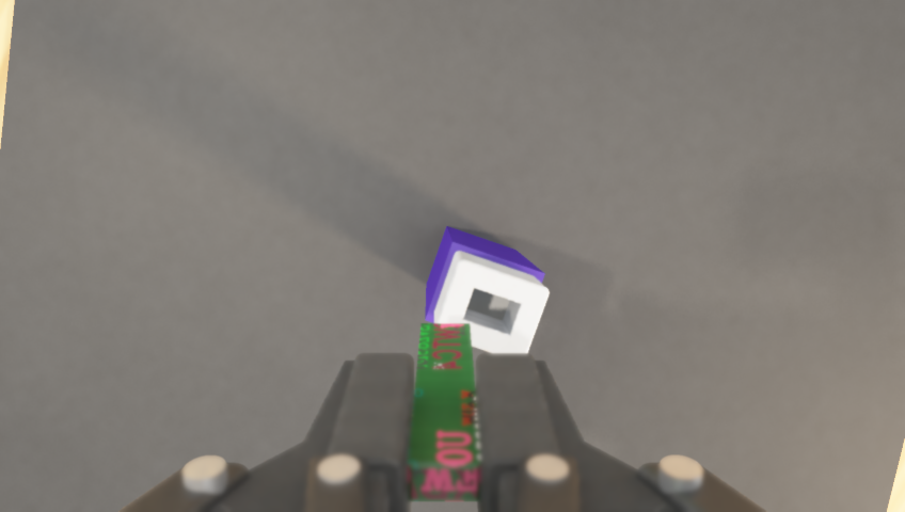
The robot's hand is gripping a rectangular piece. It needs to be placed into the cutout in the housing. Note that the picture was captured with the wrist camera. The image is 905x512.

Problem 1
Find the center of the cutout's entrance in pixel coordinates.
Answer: (492, 311)

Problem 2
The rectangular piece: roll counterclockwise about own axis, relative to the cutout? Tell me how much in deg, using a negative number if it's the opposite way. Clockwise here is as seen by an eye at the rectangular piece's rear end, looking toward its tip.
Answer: 19

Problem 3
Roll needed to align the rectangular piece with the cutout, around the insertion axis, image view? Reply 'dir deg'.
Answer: cw 19

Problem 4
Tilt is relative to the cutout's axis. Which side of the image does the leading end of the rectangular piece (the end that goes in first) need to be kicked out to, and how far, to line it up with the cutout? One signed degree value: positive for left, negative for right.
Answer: 2°

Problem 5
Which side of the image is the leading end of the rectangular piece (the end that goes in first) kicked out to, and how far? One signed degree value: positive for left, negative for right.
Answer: -2°

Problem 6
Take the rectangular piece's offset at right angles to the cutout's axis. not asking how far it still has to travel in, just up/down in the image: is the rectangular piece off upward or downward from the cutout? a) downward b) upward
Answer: a

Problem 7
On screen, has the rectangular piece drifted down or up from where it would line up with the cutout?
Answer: Down

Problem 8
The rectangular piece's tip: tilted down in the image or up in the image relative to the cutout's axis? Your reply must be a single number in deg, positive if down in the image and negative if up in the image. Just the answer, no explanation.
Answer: -11

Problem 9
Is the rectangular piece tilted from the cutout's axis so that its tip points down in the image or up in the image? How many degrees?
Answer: 11° up

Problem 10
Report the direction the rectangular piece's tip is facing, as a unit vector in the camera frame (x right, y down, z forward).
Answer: [-0.01, -0.30, 0.96]

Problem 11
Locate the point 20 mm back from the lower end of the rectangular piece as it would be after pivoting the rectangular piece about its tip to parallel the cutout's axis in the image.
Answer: (448, 361)

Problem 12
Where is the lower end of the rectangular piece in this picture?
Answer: (445, 335)

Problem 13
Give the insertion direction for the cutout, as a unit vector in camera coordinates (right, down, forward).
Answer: [-0.03, -0.11, 0.99]

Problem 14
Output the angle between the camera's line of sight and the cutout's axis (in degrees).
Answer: 12

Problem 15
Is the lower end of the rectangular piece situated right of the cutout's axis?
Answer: no

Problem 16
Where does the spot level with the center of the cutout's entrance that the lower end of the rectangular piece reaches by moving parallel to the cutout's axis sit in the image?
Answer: (444, 323)

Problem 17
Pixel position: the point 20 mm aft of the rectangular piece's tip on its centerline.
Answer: (445, 381)
